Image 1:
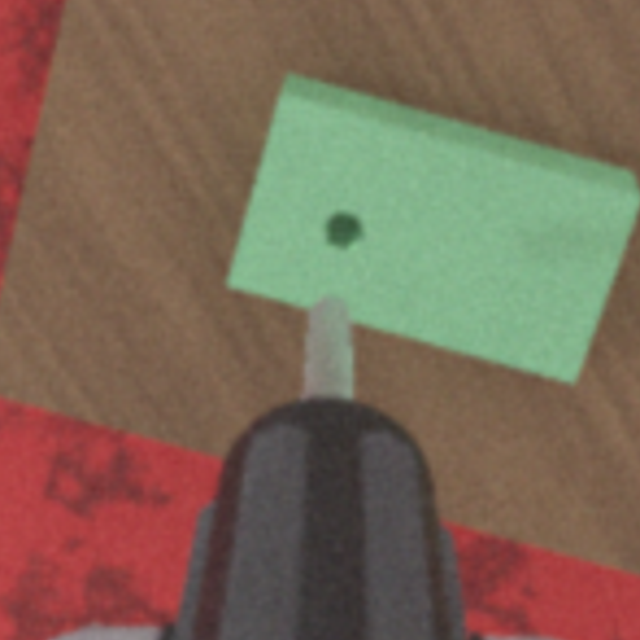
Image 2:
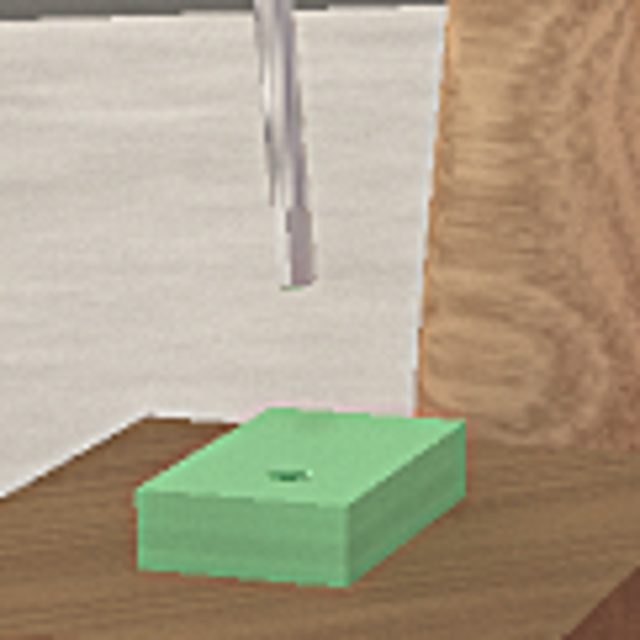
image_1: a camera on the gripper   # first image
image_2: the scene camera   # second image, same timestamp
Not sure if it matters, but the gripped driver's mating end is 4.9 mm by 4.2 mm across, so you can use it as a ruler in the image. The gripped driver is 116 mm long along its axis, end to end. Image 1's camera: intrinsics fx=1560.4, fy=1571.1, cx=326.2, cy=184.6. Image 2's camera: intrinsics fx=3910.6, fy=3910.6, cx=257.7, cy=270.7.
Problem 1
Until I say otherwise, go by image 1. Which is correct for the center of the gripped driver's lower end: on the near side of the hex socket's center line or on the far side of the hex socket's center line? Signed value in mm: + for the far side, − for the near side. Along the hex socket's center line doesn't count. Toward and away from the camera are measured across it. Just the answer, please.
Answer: 1.2

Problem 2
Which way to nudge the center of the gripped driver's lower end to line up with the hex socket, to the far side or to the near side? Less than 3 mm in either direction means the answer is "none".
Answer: none

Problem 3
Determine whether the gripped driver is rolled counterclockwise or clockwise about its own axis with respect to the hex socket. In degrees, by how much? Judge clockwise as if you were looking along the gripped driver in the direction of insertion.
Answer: Hard to tell from this view: somewhere between 6° clockwise and 23° counterclockwise. I'd look again from closer, or from another side.

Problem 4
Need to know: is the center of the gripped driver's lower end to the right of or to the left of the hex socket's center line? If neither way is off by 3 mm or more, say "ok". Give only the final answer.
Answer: ok

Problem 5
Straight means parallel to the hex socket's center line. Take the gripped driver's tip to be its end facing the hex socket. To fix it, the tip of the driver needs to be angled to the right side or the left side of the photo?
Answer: It needs to be angled to the right side.

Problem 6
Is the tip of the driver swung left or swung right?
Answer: It's swung left.

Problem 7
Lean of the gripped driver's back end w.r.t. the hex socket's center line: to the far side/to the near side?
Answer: Near side

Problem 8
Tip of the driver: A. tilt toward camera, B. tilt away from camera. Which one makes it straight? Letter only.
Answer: A
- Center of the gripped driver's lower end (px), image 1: (330, 312)
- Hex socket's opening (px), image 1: (343, 231)
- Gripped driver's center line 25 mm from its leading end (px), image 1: (328, 391)
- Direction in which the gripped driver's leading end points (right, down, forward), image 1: [0.01, -0.24, 0.97]
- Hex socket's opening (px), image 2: (290, 475)
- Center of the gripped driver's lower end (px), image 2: (297, 285)
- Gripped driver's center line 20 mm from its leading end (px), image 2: (284, 125)
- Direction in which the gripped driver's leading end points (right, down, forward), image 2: [0.09, 0.99, 0.13]
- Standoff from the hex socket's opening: 24.3 mm
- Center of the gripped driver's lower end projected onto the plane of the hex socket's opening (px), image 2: (298, 475)
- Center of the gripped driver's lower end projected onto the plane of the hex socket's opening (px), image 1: (340, 239)
